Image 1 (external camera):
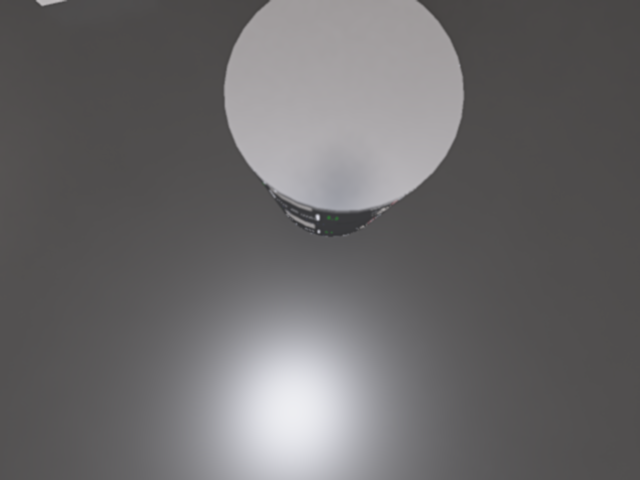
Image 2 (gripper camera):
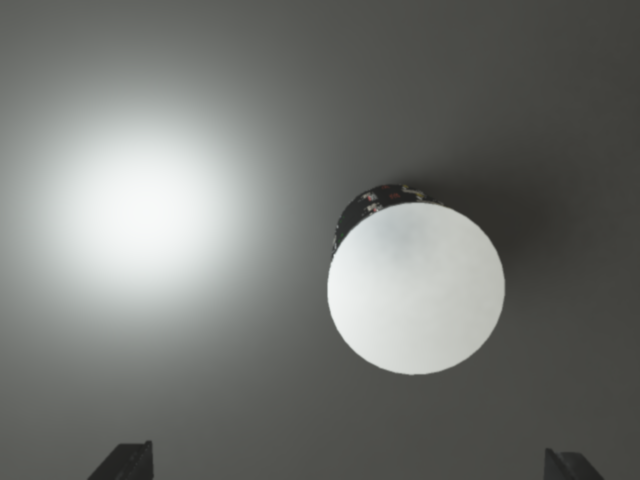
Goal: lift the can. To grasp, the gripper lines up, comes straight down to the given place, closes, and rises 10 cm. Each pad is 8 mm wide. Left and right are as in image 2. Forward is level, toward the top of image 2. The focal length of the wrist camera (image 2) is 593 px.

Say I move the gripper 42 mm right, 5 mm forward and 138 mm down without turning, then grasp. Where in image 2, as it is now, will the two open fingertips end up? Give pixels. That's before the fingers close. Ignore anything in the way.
(359, 277) and (537, 279)

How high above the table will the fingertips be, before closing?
98 mm

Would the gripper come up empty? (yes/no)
yes
